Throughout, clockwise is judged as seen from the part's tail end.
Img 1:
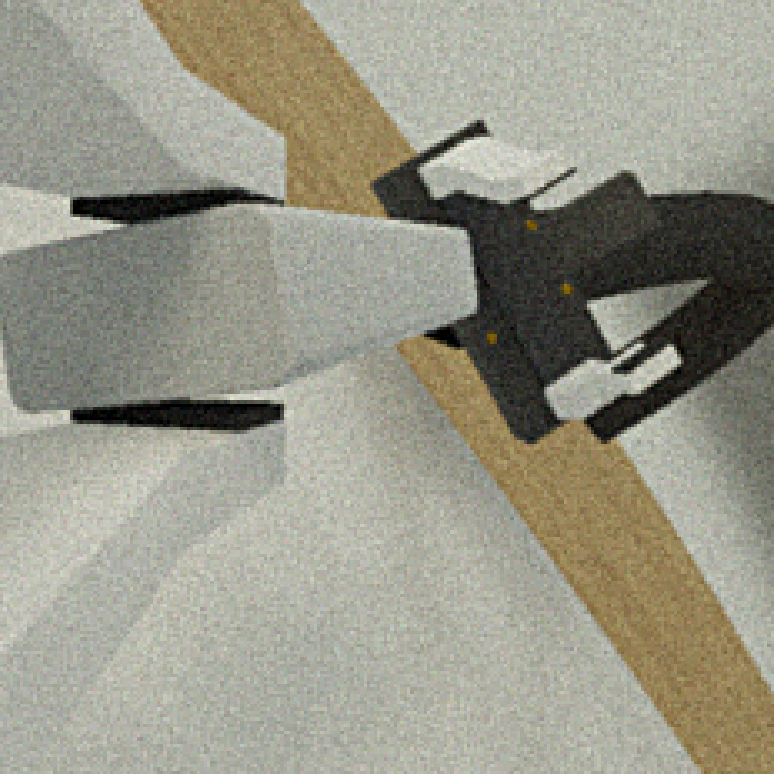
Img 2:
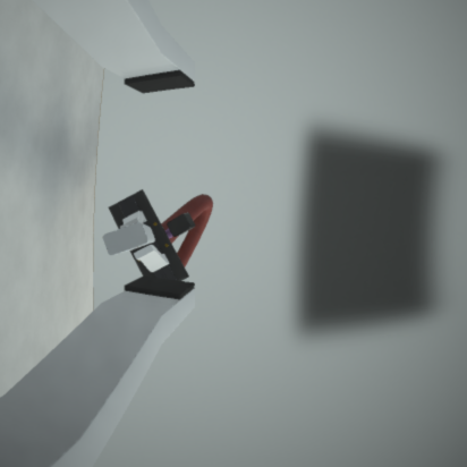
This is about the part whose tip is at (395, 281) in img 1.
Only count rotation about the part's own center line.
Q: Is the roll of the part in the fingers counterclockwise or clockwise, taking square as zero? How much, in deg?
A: 8° counterclockwise

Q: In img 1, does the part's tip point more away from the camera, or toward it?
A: away

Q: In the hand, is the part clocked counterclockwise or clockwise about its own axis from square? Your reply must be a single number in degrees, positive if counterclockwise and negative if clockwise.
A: 8
